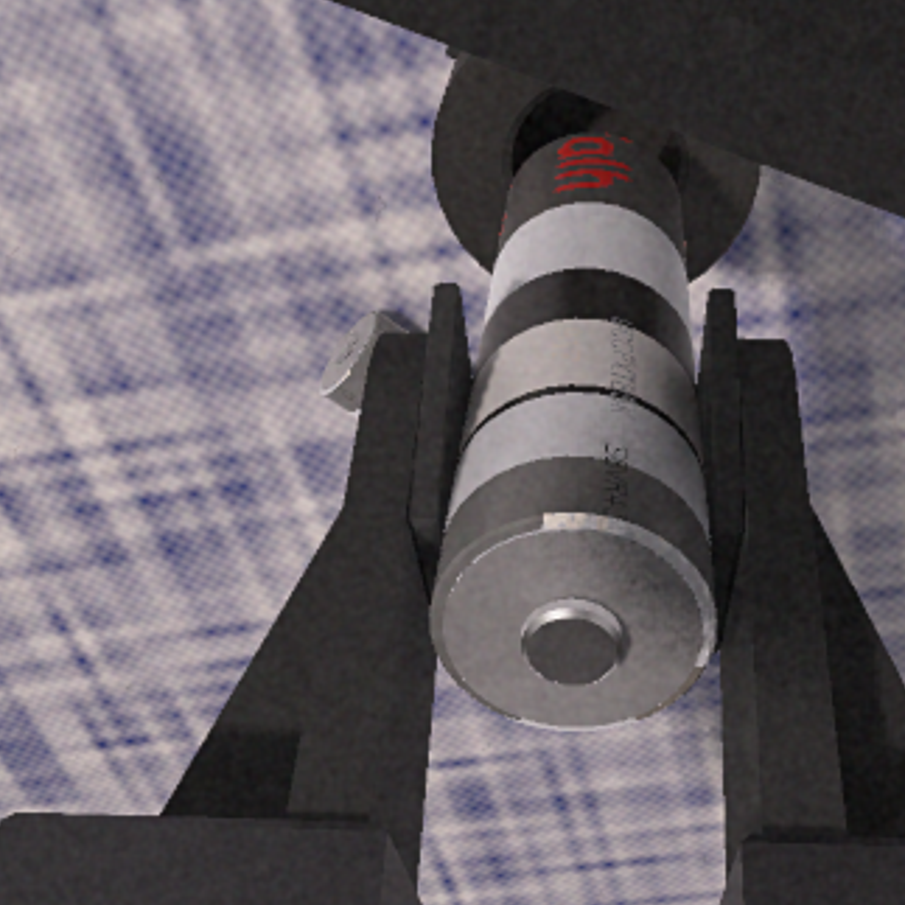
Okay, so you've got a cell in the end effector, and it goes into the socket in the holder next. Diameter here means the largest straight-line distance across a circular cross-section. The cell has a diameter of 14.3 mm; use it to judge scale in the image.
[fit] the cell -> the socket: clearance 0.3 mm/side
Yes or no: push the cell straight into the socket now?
Yes. It's lined up and straight, so guide it straight in.

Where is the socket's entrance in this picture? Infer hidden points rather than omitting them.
(595, 167)

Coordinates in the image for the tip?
(593, 213)

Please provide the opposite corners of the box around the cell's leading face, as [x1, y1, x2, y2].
[506, 130, 681, 291]

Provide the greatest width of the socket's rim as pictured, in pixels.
170 px

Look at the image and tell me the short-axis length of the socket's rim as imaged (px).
158 px

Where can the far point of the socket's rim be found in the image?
(592, 244)

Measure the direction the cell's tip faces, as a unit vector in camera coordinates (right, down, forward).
[0.03, -0.51, 0.86]

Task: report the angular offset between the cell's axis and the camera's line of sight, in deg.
24.4 degrees

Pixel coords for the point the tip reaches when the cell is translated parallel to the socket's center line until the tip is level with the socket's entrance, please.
(595, 166)

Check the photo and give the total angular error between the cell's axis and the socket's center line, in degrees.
0.2 degrees
